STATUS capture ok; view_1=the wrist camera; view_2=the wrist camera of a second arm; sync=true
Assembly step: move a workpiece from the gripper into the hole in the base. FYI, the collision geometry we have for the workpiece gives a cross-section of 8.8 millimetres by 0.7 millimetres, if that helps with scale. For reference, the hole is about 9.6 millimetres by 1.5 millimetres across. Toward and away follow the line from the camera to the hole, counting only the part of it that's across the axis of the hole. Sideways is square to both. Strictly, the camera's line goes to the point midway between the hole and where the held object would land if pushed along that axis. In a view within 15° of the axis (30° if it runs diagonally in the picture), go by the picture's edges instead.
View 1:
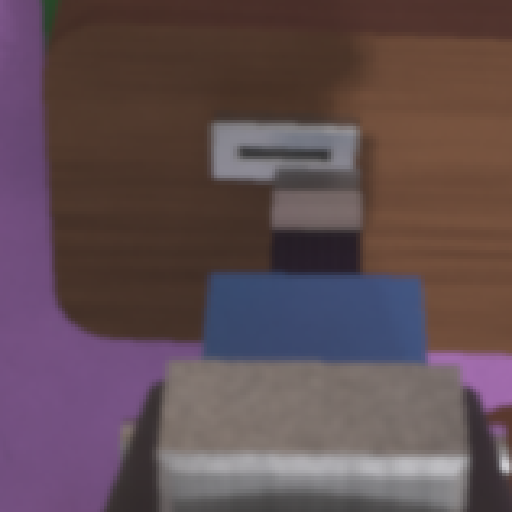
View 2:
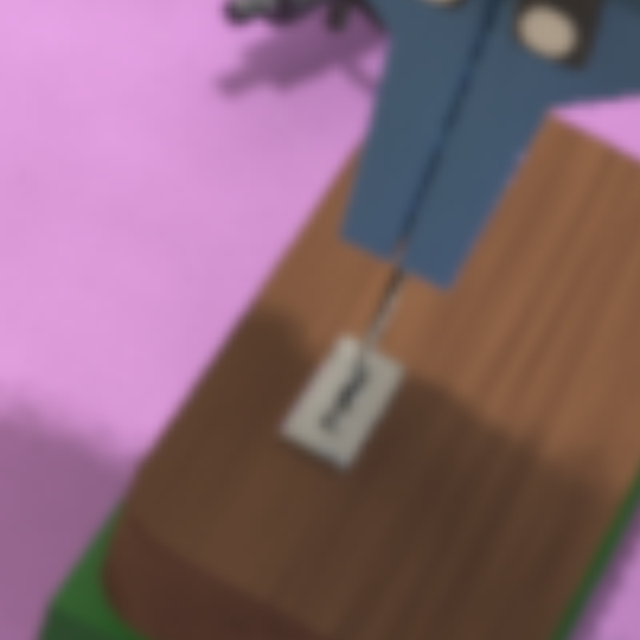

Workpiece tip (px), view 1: (317, 170)
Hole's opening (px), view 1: (284, 155)
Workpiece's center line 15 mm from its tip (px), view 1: (316, 263)
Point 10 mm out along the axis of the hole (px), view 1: (281, 214)
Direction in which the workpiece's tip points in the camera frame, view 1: [0.02, -0.58, 0.82]
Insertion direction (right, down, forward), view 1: [0.02, -0.58, 0.82]
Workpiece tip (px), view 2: (364, 358)
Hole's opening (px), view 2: (345, 396)
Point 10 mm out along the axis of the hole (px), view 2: (371, 332)
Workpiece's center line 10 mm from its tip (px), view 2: (391, 293)
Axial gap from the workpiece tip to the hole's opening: 2.5 mm
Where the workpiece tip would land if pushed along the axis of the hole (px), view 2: (358, 373)
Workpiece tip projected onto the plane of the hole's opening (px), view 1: (317, 156)
